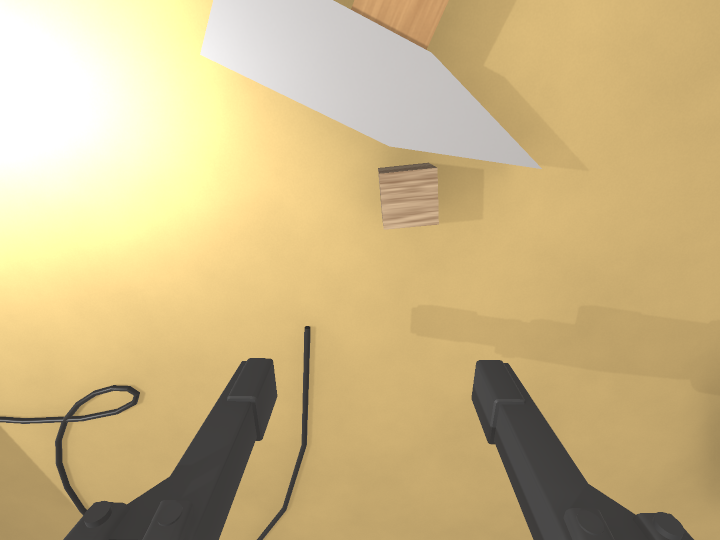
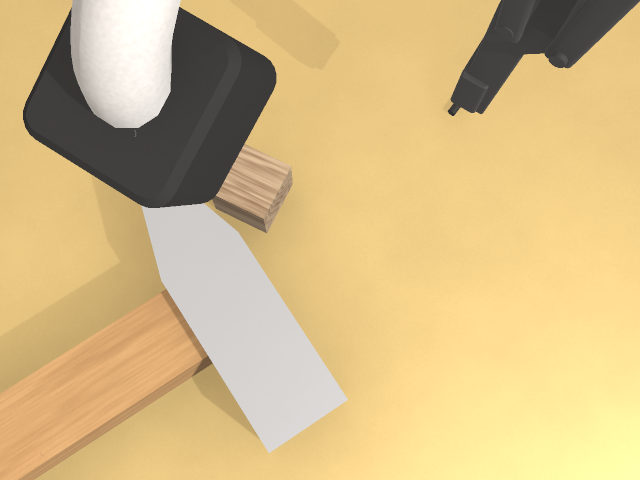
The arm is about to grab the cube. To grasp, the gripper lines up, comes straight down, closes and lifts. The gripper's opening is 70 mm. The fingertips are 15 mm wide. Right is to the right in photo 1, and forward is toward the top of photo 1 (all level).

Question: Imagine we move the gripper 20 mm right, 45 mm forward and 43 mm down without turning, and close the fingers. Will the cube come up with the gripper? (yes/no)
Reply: yes
